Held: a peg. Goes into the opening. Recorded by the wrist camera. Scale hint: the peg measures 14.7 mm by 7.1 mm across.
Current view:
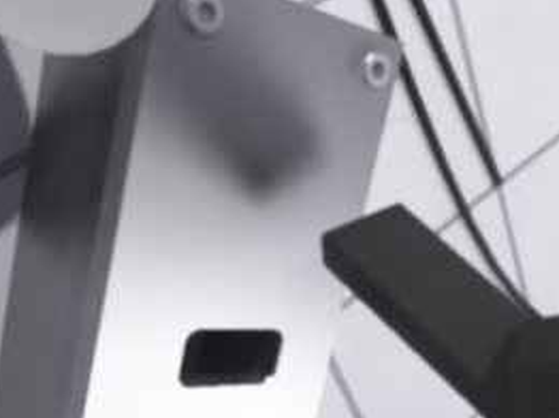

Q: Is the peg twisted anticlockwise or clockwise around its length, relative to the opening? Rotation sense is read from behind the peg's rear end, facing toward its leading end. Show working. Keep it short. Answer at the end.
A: Across its leading end, its midline runs from (321, 251) to (403, 217)
Matched to the opening, that would run from (326, 229) to (397, 238)
So it's rolled about 31° anticlockwise
Final answer: Anticlockwise
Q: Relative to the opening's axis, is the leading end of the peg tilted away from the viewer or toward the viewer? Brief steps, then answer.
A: If it were straight, the peg would be seen about 45° from end-on
It's seen about 51° from end-on
Its rear end leans 51 - 45 = 6° away from the viewer, so its leading end points toward the viewer
Final answer: Toward
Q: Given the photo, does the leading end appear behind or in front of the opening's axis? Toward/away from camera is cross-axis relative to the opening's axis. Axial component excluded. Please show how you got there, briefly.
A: Leading end at (363, 234), opening at (233, 358)
Gap along the axis ≈ 10.5 mm
Pushed straight in, it lands at (318, 214)
Its miss has a component of 4.8 px away from the viewer
Scale that way ≈ 5.13 px/mm
Offset = 4.8 / 5.13 = 0.9 mm
Final answer: Behind
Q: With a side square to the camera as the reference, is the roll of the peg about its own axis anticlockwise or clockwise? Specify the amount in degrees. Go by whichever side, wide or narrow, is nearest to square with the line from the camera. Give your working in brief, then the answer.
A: Across its leading end, its midline runs from (321, 251) to (403, 217)
Square to the camera, that would run from (330, 268) to (396, 200)
So it's rolled about 33° clockwise
Final answer: 33 deg clockwise
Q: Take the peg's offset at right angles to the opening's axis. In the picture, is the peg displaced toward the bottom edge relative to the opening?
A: No
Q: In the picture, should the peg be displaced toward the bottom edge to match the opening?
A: Yes
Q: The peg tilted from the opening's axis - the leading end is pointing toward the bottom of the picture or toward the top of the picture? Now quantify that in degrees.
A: 14 deg up
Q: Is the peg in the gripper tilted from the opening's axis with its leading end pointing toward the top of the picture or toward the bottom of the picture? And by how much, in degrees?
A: 14 deg up
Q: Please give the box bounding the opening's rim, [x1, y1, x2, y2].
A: [177, 330, 284, 387]
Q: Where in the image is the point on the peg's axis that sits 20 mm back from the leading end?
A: (445, 309)
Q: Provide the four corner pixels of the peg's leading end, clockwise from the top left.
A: (320, 233), (402, 200), (403, 235), (323, 269)
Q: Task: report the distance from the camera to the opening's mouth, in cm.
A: 16.1 cm
